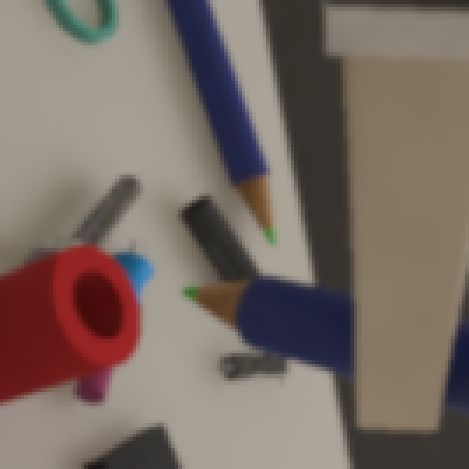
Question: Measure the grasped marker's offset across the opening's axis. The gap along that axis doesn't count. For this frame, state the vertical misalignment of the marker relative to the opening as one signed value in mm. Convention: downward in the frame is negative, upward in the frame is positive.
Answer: -4 mm

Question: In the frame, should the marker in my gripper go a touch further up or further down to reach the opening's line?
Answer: up

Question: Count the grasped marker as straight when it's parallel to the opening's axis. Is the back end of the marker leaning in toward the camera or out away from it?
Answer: toward

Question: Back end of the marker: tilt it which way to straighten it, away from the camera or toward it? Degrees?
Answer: Away from the camera, 22°

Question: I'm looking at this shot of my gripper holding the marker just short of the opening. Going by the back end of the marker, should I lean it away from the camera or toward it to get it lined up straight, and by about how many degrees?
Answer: Away from the camera, 22°

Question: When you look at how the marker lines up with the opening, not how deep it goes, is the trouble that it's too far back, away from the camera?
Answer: No

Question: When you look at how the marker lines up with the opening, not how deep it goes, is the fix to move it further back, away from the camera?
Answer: Yes

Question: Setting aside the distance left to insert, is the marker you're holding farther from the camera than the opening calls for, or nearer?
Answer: Nearer

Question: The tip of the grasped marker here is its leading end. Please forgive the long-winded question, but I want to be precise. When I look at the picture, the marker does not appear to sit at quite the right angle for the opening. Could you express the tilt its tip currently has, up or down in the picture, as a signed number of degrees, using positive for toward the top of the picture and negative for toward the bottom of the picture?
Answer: +21°
